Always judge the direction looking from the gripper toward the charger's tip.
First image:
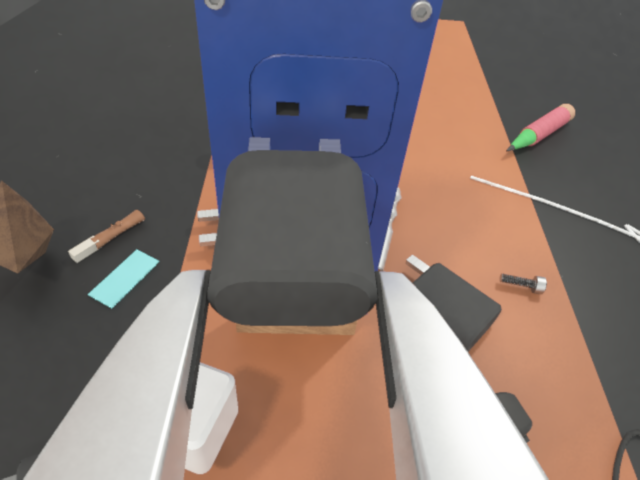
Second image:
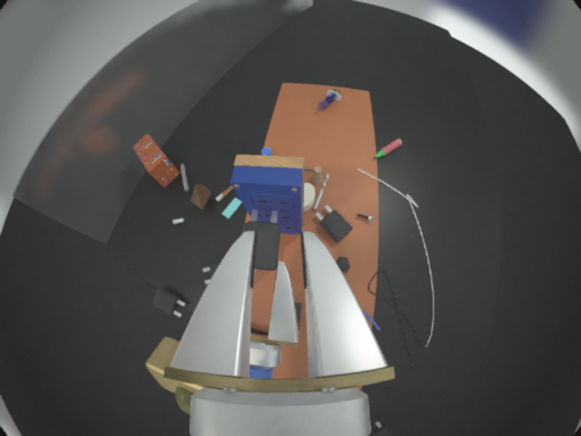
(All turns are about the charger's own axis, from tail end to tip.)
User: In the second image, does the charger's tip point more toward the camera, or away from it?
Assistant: Away
